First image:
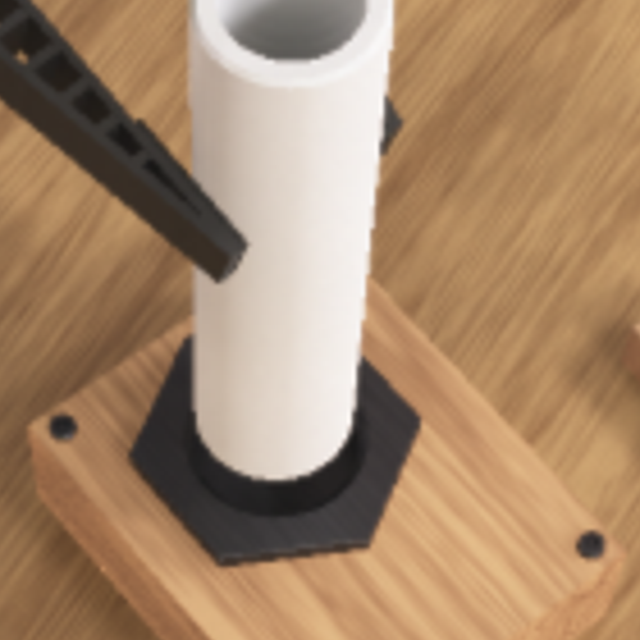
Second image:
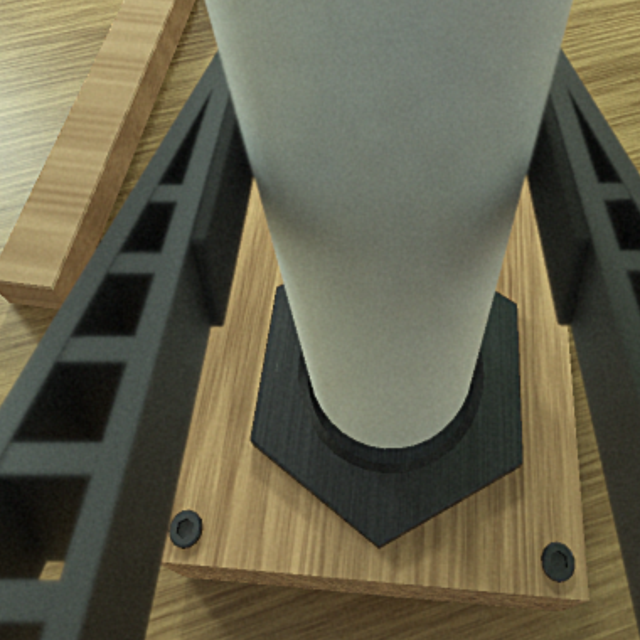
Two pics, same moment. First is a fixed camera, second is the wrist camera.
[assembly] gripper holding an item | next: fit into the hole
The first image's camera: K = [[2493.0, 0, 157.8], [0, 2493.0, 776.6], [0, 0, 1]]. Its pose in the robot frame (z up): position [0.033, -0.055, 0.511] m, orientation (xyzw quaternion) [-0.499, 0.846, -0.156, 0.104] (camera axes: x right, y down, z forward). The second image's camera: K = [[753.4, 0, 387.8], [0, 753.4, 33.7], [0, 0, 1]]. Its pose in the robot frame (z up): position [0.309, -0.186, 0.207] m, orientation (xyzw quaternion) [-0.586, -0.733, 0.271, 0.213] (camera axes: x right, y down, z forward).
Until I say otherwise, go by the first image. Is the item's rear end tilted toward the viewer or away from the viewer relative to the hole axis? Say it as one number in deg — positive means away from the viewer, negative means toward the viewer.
0

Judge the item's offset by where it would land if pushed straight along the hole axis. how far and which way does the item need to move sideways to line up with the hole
1 mm right

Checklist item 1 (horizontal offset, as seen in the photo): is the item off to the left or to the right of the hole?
Left

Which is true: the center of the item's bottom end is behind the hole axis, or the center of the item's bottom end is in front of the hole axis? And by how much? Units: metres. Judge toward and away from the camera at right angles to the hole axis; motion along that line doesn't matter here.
0.001 m behind
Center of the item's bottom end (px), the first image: x=273, y=409
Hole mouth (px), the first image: x=275, y=435
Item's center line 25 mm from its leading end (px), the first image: x=276, y=347
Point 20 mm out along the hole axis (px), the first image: x=278, y=387
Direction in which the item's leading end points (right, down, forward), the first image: [0.02, 0.37, 0.93]
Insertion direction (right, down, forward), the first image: [0.02, 0.37, 0.93]
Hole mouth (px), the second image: x=390, y=367
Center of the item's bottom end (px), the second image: x=390, y=357
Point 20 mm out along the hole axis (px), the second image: x=390, y=336
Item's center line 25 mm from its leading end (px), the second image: x=390, y=312
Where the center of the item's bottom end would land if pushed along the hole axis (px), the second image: x=391, y=372
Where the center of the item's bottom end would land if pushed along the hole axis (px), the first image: x=272, y=432
